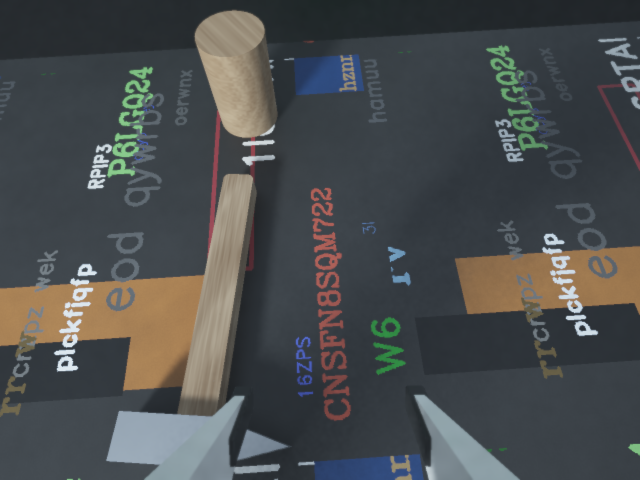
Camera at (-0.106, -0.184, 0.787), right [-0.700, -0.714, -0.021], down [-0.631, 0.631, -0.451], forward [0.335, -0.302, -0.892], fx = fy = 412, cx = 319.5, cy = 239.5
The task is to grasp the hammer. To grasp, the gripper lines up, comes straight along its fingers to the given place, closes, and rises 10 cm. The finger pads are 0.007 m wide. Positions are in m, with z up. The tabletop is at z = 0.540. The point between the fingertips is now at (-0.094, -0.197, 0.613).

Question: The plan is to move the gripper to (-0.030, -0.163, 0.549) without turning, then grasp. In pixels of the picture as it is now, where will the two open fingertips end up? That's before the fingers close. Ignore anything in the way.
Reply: (154, 368) and (260, 368)

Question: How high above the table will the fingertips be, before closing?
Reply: 0.009 m

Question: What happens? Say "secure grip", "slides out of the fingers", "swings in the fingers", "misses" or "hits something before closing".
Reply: secure grip
